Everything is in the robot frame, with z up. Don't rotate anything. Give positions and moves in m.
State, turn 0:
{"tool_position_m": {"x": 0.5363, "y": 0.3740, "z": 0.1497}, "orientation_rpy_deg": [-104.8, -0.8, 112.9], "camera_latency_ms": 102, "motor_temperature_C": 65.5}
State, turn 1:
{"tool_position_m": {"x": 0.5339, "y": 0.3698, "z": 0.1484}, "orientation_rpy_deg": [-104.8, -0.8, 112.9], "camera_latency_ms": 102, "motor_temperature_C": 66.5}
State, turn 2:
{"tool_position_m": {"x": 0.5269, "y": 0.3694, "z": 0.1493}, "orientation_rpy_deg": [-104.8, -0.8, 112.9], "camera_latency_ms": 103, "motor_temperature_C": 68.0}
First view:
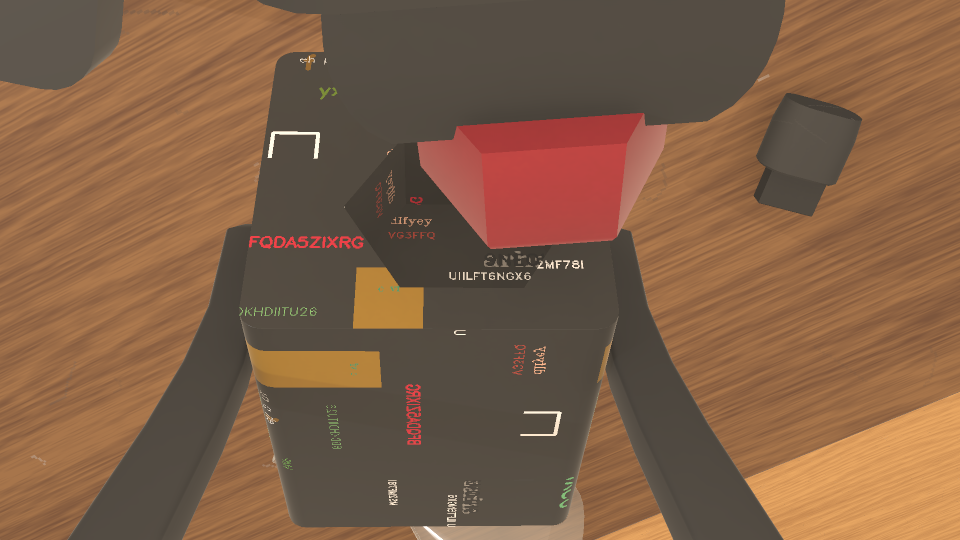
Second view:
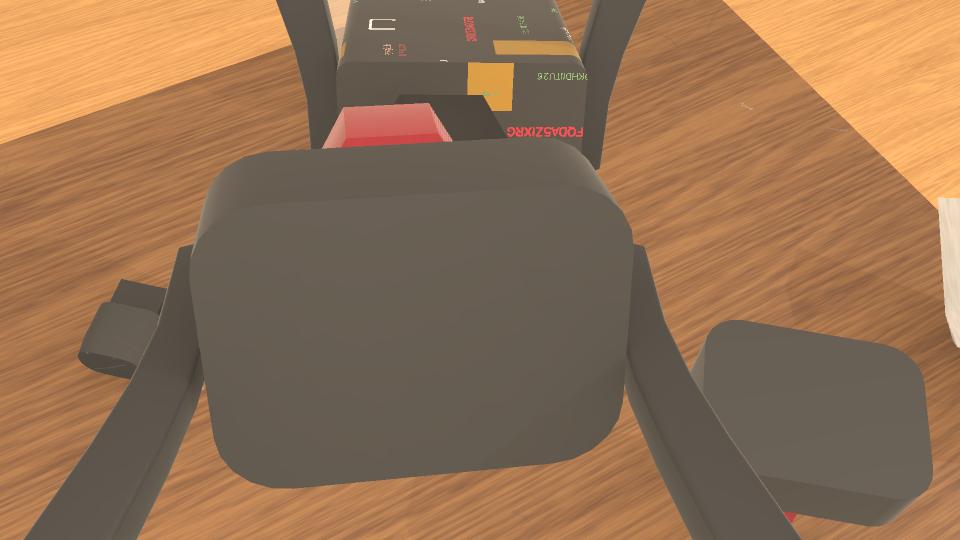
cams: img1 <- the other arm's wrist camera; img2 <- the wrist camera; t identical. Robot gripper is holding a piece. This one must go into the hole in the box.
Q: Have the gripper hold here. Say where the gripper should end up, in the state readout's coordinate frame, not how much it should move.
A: {"x": 0.5269, "y": 0.3694, "z": 0.1493}
